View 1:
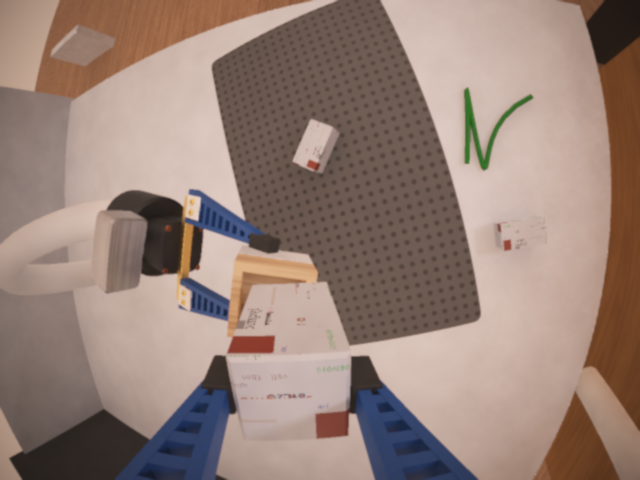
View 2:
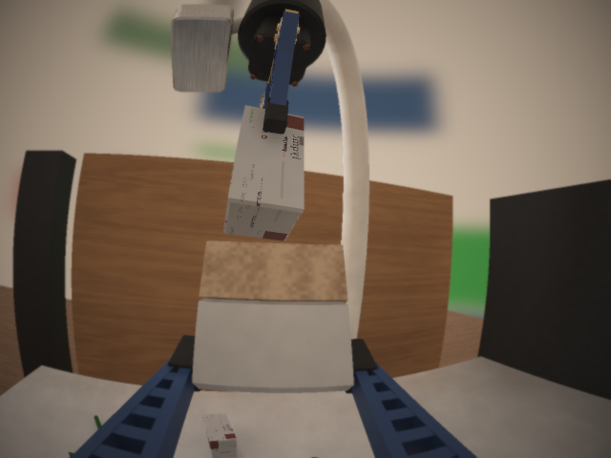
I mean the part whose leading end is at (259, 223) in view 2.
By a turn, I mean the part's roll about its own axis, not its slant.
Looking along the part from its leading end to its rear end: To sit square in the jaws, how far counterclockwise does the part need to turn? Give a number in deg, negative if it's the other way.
+3
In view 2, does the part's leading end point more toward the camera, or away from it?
toward
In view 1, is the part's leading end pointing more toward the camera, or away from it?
away
